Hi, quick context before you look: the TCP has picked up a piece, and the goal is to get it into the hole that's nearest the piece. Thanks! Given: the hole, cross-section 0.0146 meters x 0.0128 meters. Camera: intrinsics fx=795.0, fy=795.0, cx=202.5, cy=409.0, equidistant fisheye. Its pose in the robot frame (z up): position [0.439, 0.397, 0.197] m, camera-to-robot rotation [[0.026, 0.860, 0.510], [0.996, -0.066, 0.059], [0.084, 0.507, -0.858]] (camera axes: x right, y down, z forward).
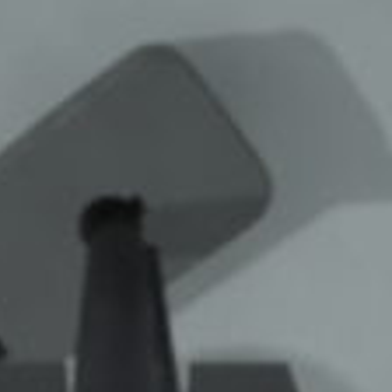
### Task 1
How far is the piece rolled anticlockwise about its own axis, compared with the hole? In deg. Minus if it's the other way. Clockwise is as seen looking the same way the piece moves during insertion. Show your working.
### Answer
Across its tip, its midline runs from [82, 252] to [152, 251]
Matched to the hole, that would run from [89, 272] to [145, 231]
So it's rolled about 38° clockwise
=> -38
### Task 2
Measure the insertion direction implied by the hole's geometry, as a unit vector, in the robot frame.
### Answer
[0.00, 0.00, -1.00]
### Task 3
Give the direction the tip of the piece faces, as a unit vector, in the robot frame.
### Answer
[0.02, -0.02, -1.00]
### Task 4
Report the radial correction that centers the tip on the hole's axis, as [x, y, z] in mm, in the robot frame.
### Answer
[-2.1, -1.3, 0.0]
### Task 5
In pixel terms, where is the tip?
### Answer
[117, 251]
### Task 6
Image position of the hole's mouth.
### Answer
[110, 226]
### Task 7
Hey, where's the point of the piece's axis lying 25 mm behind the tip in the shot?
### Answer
[117, 300]
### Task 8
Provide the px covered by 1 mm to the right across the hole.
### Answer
5.1
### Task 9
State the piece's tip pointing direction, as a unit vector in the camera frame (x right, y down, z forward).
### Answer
[-0.10, -0.49, 0.87]
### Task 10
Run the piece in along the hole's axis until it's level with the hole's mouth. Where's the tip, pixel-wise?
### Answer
[118, 236]
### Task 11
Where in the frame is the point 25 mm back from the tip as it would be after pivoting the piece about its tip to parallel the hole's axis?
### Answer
[115, 303]
